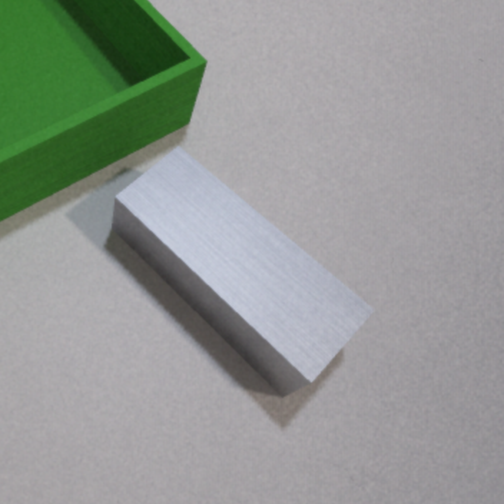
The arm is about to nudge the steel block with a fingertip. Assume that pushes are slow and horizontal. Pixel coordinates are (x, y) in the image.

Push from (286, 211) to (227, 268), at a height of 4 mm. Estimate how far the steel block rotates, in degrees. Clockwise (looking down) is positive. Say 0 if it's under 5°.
0
